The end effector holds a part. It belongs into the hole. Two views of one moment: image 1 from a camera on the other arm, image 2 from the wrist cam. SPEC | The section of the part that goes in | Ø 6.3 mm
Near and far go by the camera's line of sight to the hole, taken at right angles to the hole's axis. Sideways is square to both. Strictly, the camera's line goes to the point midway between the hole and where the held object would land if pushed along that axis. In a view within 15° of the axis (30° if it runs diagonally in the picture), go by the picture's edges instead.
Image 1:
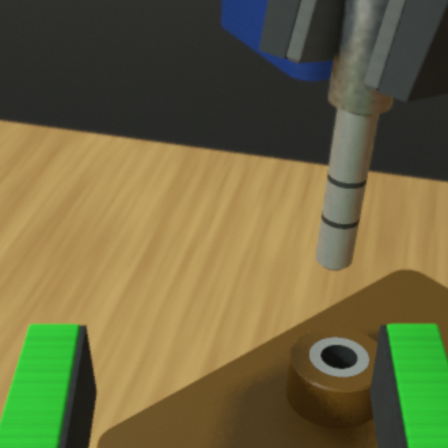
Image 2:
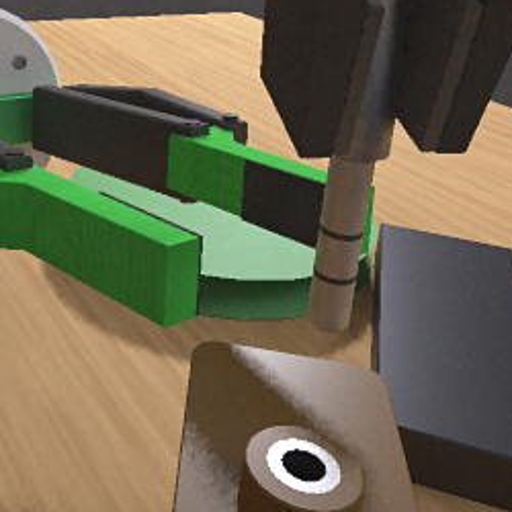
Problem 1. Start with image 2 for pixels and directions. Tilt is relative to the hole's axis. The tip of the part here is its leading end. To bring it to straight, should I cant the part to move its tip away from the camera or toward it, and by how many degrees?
Tip toward the camera, 2°

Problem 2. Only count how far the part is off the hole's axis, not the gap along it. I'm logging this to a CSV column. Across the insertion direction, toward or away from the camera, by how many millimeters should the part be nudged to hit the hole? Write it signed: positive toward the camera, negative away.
5
